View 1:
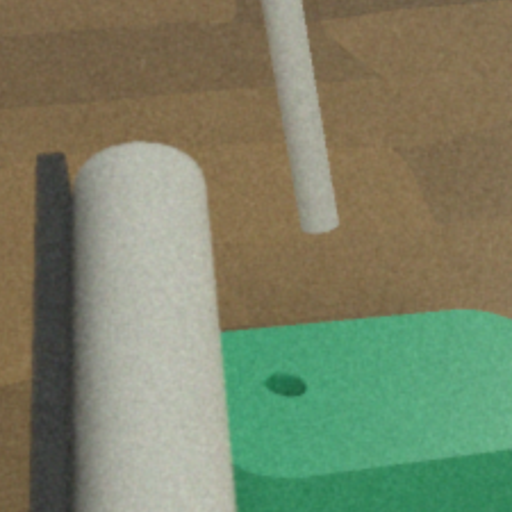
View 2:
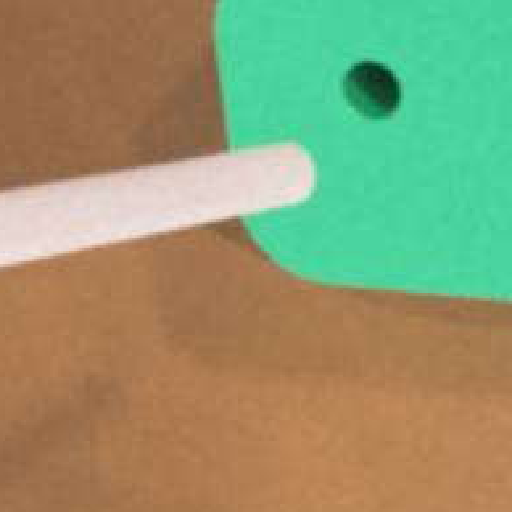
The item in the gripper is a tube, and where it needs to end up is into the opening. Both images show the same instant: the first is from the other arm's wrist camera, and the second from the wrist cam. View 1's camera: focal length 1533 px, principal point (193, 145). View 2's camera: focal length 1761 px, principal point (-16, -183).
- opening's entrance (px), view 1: (285, 383)
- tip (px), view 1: (319, 225)
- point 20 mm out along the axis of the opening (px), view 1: (302, 281)
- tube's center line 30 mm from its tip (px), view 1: (289, 50)
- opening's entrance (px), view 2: (370, 90)
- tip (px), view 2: (290, 172)
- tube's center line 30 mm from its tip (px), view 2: (93, 210)
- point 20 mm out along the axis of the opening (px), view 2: (309, 145)
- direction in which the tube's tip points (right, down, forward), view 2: [0.72, 0.02, 0.69]
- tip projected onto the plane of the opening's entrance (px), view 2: (383, 86)
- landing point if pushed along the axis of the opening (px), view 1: (293, 381)
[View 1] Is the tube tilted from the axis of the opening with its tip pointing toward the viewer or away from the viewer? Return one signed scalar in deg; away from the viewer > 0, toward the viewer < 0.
-3.6
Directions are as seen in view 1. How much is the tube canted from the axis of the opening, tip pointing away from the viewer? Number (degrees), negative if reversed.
-3.6
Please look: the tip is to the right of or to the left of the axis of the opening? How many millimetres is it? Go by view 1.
right, 1.2 mm
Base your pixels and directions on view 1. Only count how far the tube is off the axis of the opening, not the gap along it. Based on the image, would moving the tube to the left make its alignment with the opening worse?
No
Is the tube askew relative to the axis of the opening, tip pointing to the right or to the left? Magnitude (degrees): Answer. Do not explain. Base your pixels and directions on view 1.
right, 17.9°
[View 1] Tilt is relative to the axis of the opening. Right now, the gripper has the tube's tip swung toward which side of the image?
Right
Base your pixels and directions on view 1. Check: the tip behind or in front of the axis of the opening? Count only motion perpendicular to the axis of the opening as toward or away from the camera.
behind
